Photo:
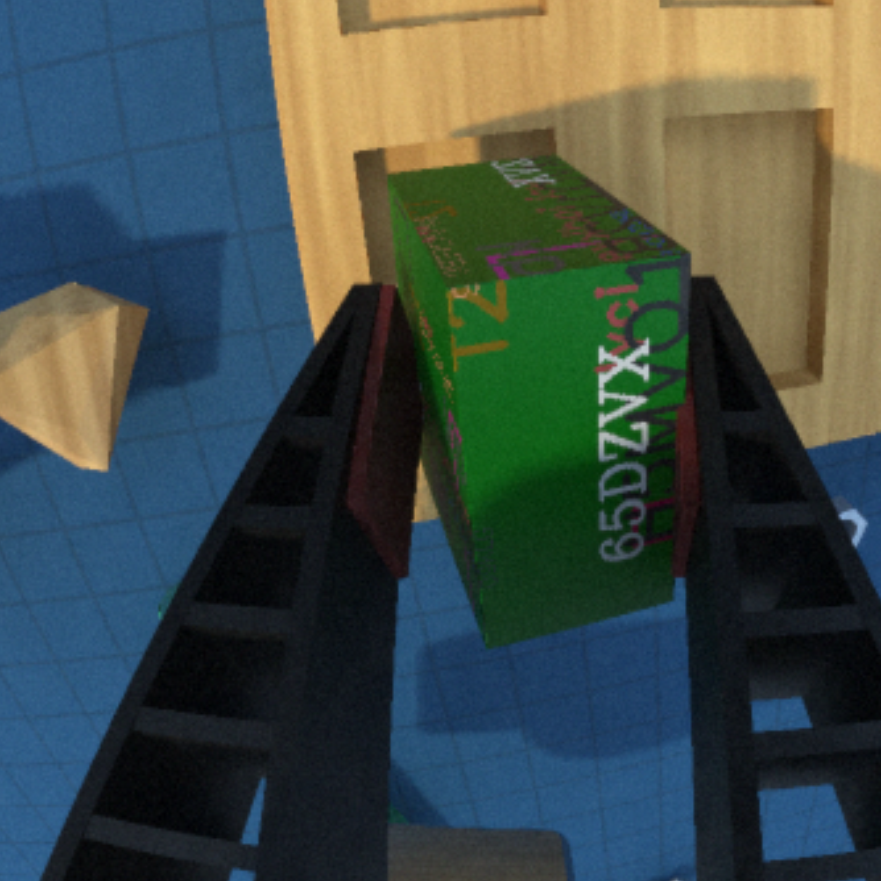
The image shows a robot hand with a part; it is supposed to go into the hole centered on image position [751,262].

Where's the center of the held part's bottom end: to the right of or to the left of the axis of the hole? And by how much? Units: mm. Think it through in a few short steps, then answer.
Leading end at (482, 313), hole at (751, 262)
Gap along the axis ≈ 8.5 mm
Pushed straight in, it lands at (472, 287)
Its miss has a component of 281.9 px to the left
Scale that way ≈ 8.17 px/mm
Offset = 281.9 / 8.17 = 34.5 mm
=> Left, 34.5 mm
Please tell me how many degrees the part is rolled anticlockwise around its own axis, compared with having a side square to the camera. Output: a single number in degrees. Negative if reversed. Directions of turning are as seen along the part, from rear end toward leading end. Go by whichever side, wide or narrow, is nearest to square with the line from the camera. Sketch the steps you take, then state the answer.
Across its leading end, its midline runs from (402, 326) to (558, 301)
Square to the camera, that would run from (412, 355) to (551, 271)
So it's rolled about 24° clockwise
=> -24
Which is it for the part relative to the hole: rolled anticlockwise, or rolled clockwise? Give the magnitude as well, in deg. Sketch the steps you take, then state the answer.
Across its leading end, its midline runs from (402, 326) to (558, 301)
Matched to the hole, that would run from (402, 328) to (558, 299)
So it's rolled about 2° clockwise
=> Clockwise, 2°
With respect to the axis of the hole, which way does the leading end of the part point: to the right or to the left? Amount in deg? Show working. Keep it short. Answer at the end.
Leading end at (482, 313)
30 mm back along its center line: (575, 467)
If it were straight, that would be at (534, 456)
The difference has a component of 40.9 px to the right
At about 13.25 px/mm, that's 40.9 / 13.25 = 3.1 mm
Its rear end leans asin(3.1 / 30) = 6° that way, so its leading end points to the left
=> Left, 6°
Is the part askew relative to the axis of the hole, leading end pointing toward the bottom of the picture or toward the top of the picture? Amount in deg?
Up, 3°
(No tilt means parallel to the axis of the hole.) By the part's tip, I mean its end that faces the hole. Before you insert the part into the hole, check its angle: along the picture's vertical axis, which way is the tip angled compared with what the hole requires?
Up
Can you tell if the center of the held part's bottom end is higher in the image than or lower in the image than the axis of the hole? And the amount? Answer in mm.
Lower, 0.2 mm
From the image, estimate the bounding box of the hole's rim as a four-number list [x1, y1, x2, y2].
[663, 108, 833, 410]
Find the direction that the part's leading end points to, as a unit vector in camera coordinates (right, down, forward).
[-0.36, -0.41, 0.84]
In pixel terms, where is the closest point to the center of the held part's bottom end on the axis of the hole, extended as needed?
(781, 284)
